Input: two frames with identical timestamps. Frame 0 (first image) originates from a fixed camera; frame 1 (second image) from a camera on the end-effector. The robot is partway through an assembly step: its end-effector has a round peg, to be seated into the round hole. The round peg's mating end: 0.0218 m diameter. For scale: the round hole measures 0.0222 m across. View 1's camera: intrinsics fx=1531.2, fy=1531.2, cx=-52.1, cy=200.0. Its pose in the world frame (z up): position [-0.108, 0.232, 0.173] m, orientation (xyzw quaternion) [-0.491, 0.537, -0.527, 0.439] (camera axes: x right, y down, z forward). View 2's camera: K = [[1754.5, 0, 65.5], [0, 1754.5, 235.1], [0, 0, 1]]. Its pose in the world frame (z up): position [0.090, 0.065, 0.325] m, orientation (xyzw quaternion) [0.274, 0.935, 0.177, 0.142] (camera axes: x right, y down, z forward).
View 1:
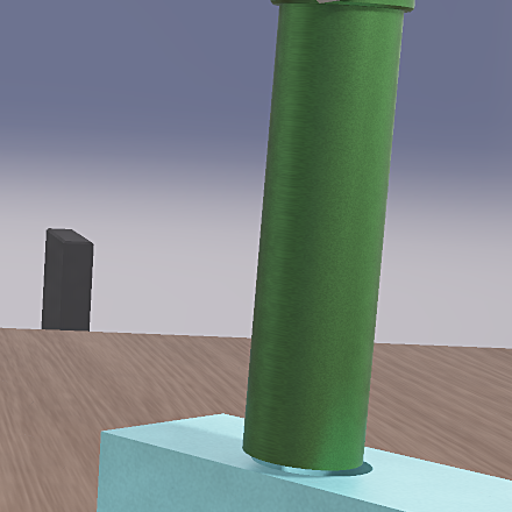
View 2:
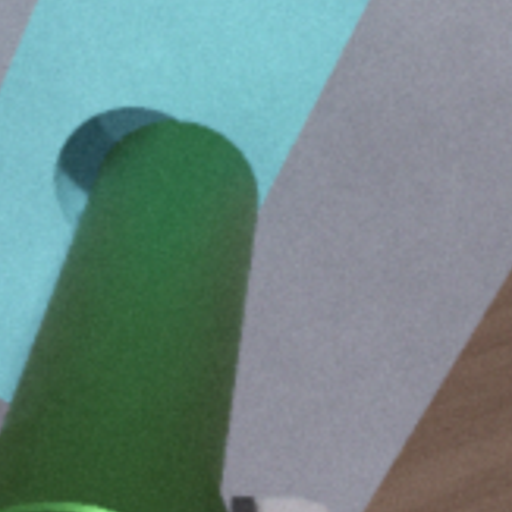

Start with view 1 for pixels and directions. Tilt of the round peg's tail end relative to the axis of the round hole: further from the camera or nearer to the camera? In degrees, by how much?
nearer, 1 degree
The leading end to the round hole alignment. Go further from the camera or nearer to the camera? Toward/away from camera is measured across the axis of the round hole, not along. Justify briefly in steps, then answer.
View 1: leading end at x=302, y=454, round hole at x=311, y=462
View 2: leading end at x=176, y=198, round hole at x=135, y=184
Let g be the gap along the axis, d the offset away from view 1's camera, and s the offset to the right in view 1
s ≈ -1.8 mm
In view 1 it looks 1.2 mm out along the axis: 0.98 g + 0.21 d = 1.2
In view 2 it looks 5.6 mm across the axis (right is positive): -0.87 d - 0.5 s = 5.6
Solving: g = 2.4 mm, d = -5.4 mm
Answer: further
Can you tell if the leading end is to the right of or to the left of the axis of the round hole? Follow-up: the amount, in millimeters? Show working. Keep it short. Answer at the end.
Leading end at x=302, y=454, round hole at x=311, y=462
Gap along the axis ≈ 2.4 mm
Pushed straight in, it lands at x=301, y=467
Its miss has a component of 10.0 px to the left
Scale that way ≈ 5.55 px/mm
Offset = 10.0 / 5.55 = 1.8 mm
Answer: left, 1.8 mm
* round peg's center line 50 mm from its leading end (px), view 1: x=325, y=184
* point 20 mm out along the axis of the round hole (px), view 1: x=318, y=356
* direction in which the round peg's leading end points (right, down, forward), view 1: [-0.06, 0.99, 0.09]
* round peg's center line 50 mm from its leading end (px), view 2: x=132, y=370
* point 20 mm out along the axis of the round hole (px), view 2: x=114, y=247
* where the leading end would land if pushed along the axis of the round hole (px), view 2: x=178, y=191
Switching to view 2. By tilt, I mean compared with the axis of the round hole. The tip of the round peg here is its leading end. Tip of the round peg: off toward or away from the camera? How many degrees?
Away, 2°
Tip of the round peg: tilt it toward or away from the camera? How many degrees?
Toward, 2°
